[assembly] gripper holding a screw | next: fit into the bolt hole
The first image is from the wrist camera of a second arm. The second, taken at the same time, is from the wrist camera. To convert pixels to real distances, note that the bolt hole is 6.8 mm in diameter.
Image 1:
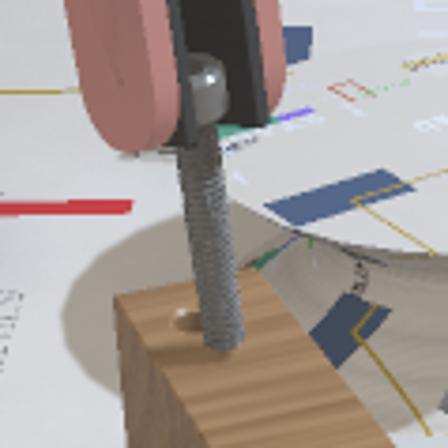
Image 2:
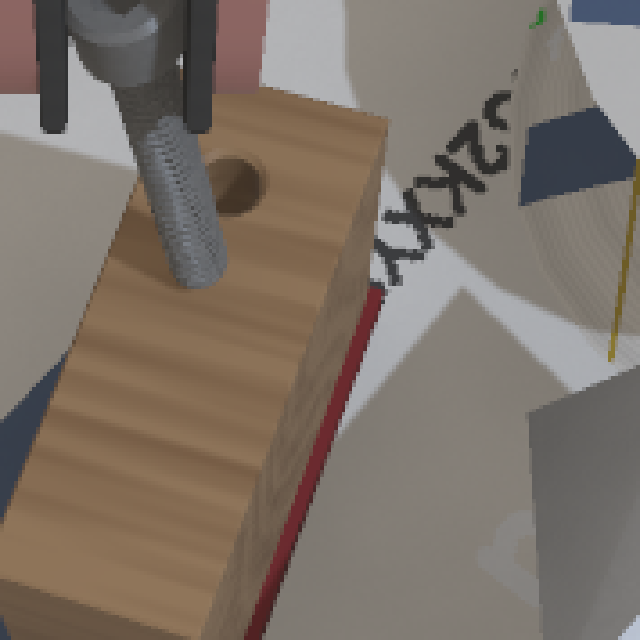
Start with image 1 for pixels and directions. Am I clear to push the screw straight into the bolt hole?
No. Swing the screw's top 4° to the right and 6° further from the camera, pivoting on its bottom. Move the screw 3.7 mm to the left and 10.1 mm further from the camera. Then push it straight in.
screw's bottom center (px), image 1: [224, 339]
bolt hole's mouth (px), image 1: [196, 318]
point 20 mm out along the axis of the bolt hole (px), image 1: [188, 191]
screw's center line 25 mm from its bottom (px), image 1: [202, 183]
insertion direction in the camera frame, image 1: [0.04, 0.81, 0.59]
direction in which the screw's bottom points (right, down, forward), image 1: [0.10, 0.74, 0.66]
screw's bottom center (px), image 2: [199, 263]
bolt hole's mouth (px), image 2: [228, 182]
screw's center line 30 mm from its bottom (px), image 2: [146, 79]
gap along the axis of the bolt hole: 2.0 mm
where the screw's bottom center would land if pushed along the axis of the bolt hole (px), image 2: [199, 274]
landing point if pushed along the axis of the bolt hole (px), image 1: [225, 352]
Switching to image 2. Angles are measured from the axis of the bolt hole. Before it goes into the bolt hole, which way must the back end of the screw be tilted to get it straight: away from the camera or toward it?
The back end must be tilted 2° away from the camera.
